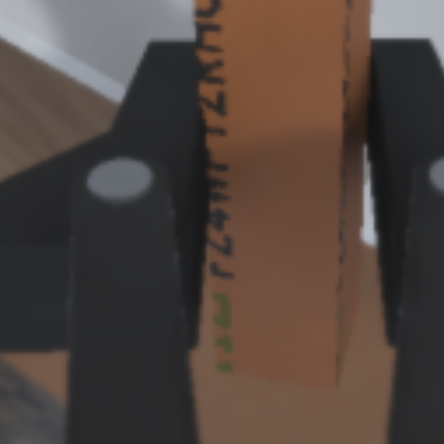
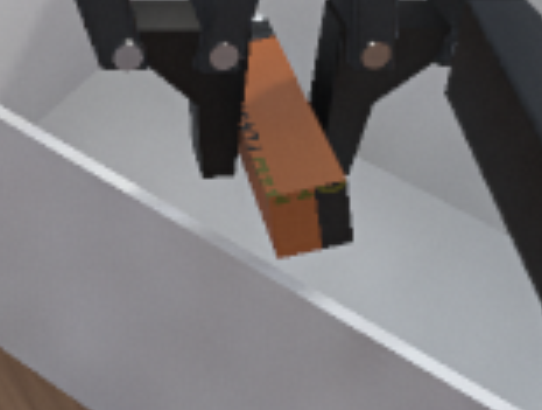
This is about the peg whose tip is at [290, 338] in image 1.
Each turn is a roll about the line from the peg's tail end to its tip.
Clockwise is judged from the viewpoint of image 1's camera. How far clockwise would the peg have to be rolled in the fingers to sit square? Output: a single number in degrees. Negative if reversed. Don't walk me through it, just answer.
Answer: -14

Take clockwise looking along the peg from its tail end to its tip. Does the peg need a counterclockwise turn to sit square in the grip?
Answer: Yes
